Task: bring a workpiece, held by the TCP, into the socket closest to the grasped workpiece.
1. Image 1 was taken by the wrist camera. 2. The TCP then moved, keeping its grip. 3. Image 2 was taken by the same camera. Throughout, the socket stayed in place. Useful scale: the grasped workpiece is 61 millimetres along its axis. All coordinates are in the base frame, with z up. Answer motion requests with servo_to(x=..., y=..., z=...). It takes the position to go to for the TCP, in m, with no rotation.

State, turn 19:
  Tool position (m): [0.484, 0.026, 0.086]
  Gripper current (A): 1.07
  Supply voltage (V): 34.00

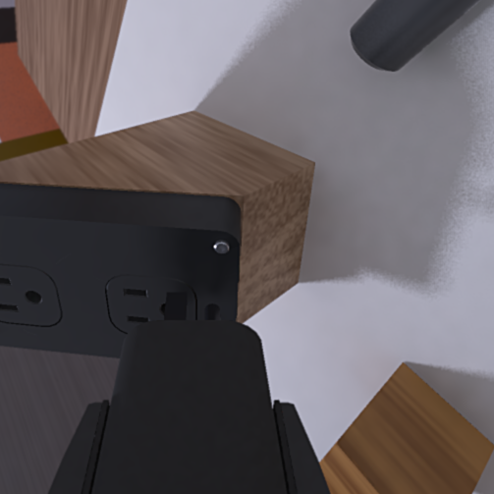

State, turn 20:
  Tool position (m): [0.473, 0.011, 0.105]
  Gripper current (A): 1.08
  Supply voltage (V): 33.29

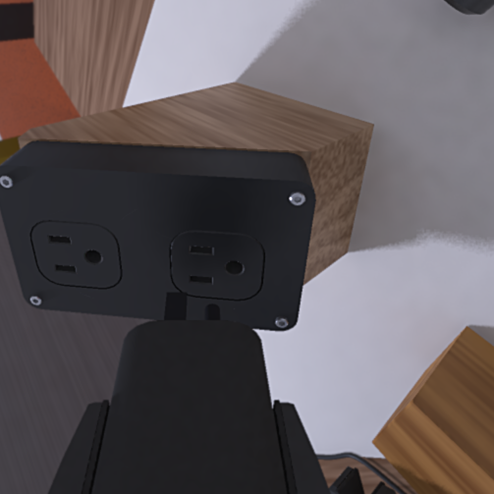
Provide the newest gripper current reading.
1.08 A
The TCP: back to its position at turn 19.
servo_to(x=0.484, y=0.026, z=0.086)
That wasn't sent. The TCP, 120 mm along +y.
servo_to(x=0.473, y=0.131, z=0.105)
